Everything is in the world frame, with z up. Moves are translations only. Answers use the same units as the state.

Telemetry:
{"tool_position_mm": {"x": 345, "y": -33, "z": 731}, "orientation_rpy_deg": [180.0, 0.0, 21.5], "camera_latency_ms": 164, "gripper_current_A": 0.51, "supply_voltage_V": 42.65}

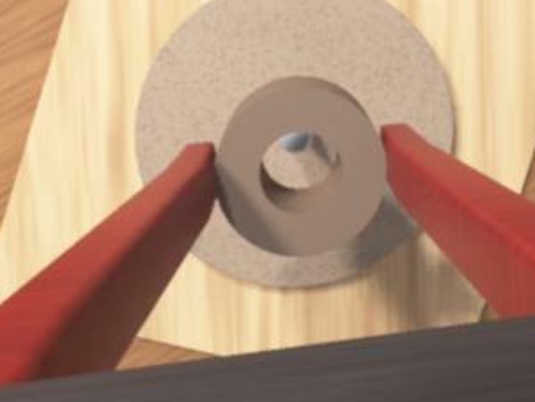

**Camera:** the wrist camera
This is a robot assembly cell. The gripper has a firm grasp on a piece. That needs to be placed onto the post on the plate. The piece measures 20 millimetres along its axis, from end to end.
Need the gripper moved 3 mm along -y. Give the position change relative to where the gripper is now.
{"x": 0, "y": -3, "z": 0}

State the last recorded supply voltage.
42.65 V
